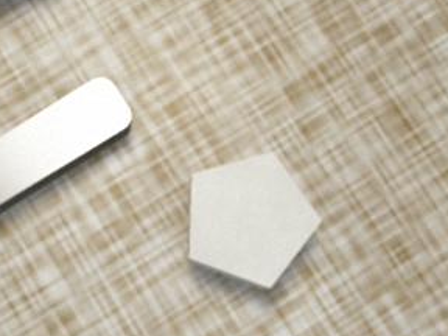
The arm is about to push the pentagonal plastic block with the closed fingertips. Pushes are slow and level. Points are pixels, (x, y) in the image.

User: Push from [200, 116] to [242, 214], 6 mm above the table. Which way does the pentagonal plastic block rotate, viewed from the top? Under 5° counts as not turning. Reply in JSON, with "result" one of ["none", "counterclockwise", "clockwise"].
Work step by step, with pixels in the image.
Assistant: In the image, it goes mostly down.
The center of mass is at [246, 221].
The push's line passes through the center of mass.
Pushing down, through the center of mass, slides it with almost no turn.
Answer: {"result": "none"}
